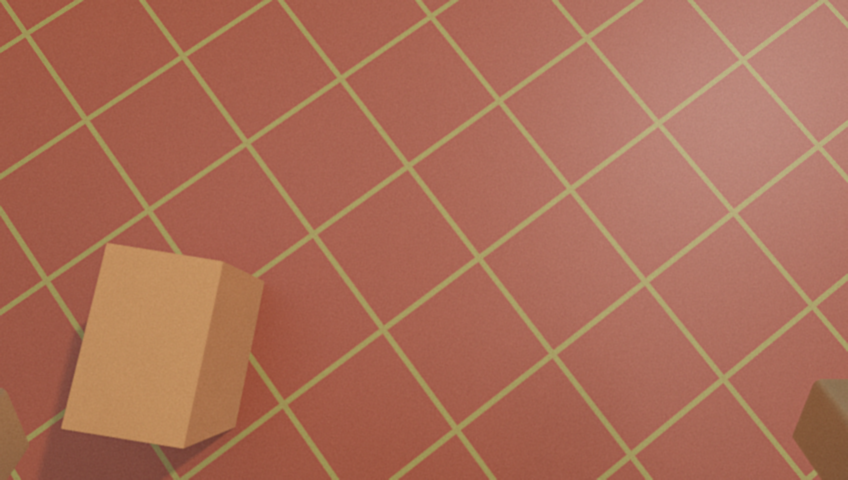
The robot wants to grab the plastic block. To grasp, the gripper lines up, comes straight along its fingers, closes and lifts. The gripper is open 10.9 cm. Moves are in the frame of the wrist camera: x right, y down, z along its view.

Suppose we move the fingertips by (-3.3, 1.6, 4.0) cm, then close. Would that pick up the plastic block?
No.

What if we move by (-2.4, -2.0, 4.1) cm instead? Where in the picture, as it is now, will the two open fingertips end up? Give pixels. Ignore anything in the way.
(27, 264) and (569, 261)

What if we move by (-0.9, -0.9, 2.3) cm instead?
(47, 328) and (674, 322)

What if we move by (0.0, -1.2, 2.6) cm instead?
(111, 309) and (717, 304)
